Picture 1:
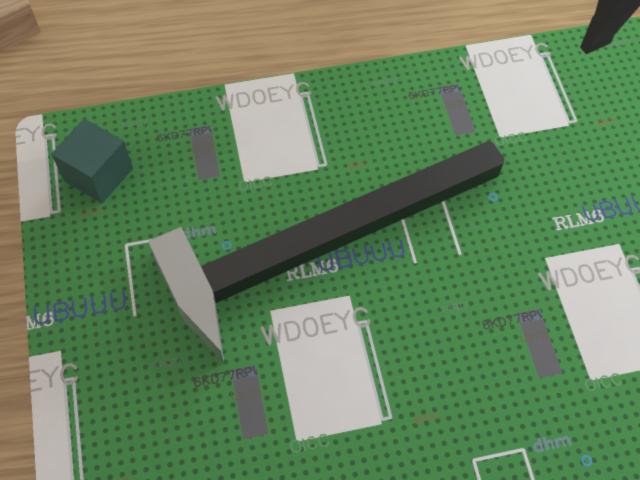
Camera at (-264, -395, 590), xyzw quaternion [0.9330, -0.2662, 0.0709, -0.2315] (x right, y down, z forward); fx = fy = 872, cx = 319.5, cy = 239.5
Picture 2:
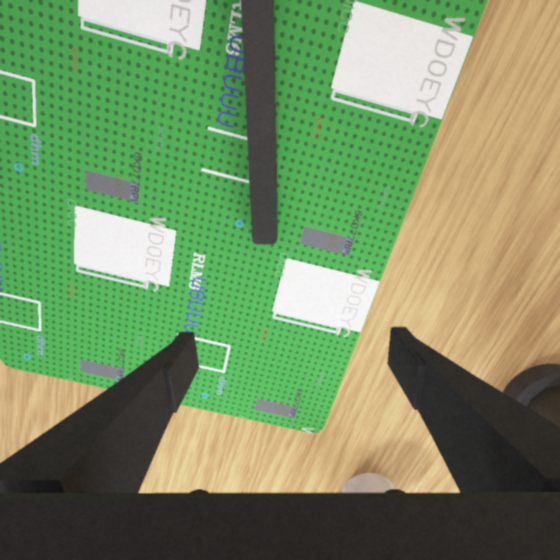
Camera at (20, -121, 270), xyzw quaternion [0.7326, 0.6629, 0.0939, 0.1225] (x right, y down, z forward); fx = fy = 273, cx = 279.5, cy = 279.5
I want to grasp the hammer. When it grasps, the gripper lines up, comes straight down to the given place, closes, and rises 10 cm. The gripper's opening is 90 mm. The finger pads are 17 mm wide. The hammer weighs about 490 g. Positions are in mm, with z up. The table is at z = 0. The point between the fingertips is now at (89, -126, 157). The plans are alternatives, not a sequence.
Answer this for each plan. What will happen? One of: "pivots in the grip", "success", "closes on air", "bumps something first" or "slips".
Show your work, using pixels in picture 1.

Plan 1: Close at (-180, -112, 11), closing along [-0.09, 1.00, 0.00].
Open fingertips: (173, 225) and (241, 313)
Their height above the table: 11 mm
Way in: clear.
The fingers overlap it by 15 mm from their tips.
Width at the pads: 60 mm
Once gripped, the pads press on it about 10° from head-on.
Weight: about 490 g
Center of mass: (213, 276), 13 mm horizontally from the middle of where it's gripped
The pads can hold that.
Answer: success

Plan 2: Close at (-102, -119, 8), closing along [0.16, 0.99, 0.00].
Open fingertips: (279, 182) and (324, 278)
Their height above the table: 8 mm
Way in: clear.
The fingers overlap it by 11 mm from their tips.
Width at the pads: 26 mm
Once gripped, the pads press on it about 5° from head-on.
Weight: about 490 g
Center of mass: (213, 276), 76 mm horizontally from the middle of where it's gripped
That's more twist than the pads can resist.
Answer: pivots in the grip

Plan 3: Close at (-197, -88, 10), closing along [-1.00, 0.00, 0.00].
Open fingertips: (116, 284) and (224, 227)
Their height above the table: 10 mm
Way in: clear.
The fingers overlap it by 16 mm from their tips.
Width at the pads: 27 mm
Once gripped, the pads press on it head-on.
Weight: about 490 g
Center of mass: (213, 276), 37 mm horizontally from the middle of where it's gripped
The pads can hold that.
Answer: success

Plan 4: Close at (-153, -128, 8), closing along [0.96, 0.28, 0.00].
Open fingertips: (206, 310) and (290, 229)
Their height above the table: 8 mm
Way in: a finger hits the hammer at (212, 309).
Answer: bumps something first

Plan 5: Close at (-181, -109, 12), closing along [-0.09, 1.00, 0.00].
Open fingertips: (170, 221) and (237, 309)
Their height above the table: 12 mm
Way in: clear.
The fingers overlap it by 14 mm from their tips.
Width at the pads: 60 mm
Once gripped, the pads press on it about 10° from head-on.
Weight: about 490 g
Center of mass: (213, 276), 13 mm horizontally from the middle of where it's gripped
The pads can hold that.
Answer: success
